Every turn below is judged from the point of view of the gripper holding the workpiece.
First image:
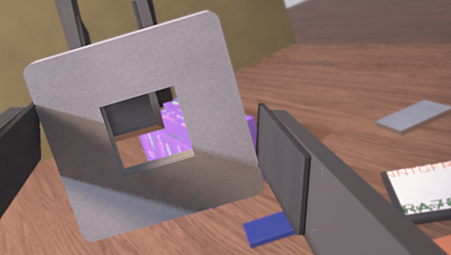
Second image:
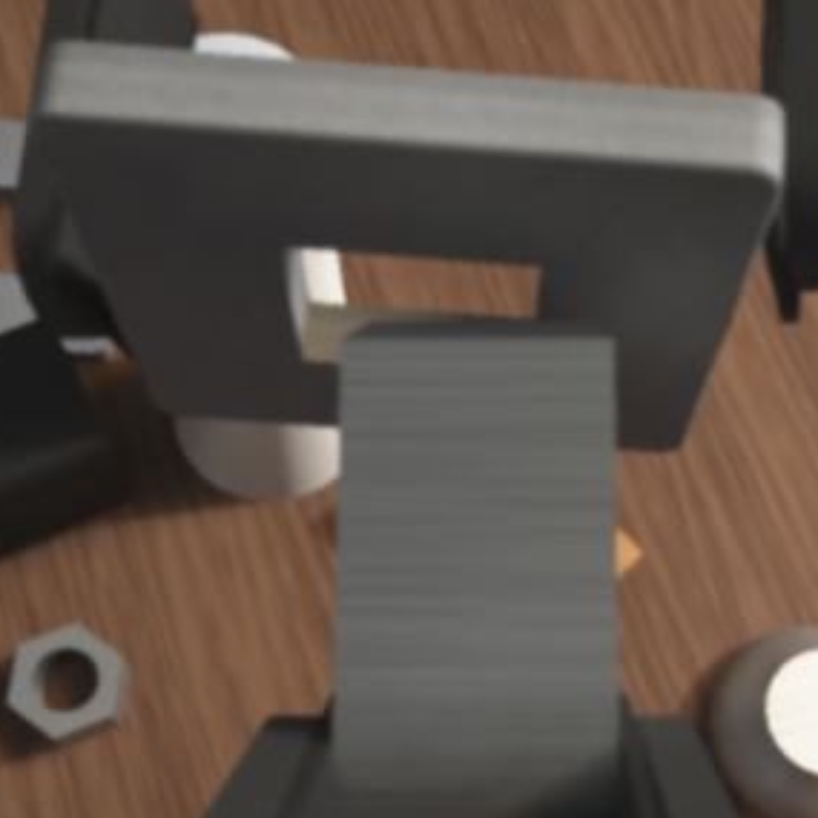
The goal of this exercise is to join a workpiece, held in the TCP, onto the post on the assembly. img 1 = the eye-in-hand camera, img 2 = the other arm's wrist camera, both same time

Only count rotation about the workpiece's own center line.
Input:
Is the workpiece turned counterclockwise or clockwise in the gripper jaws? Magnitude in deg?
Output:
Counterclockwise, 17 degrees

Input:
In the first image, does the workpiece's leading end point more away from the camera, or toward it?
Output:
Away

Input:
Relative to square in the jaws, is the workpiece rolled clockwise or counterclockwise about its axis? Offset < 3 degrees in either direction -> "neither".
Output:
Counterclockwise
